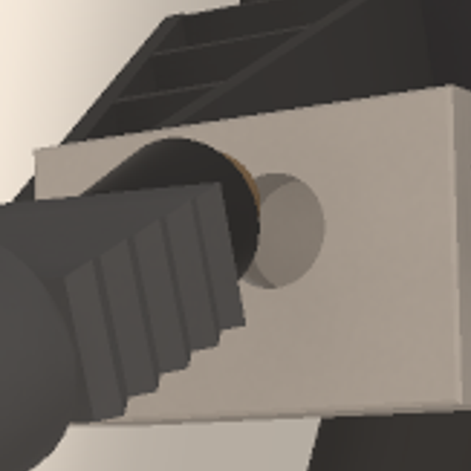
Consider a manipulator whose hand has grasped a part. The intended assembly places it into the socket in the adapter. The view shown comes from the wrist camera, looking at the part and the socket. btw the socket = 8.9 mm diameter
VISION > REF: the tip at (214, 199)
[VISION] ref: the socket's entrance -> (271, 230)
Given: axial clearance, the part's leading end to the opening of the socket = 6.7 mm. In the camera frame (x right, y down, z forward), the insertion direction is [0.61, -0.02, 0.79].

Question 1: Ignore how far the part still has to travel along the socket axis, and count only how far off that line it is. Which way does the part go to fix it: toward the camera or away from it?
Toward the camera, 1.7 mm.

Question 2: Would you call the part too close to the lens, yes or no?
No

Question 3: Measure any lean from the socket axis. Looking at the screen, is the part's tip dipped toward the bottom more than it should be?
No

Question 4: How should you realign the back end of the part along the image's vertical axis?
Tilt it up

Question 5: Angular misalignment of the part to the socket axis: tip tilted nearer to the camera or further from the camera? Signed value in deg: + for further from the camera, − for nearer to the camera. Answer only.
5

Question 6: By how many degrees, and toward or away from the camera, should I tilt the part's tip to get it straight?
5 degrees, toward the camera.
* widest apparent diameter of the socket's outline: 117 px
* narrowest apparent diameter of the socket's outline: 103 px
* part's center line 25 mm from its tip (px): (44, 304)
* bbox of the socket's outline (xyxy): [220, 173, 324, 288]
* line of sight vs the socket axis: 28°
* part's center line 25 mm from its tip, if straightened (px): (28, 163)
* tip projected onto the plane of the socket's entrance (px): (256, 207)
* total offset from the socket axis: 2.3 mm
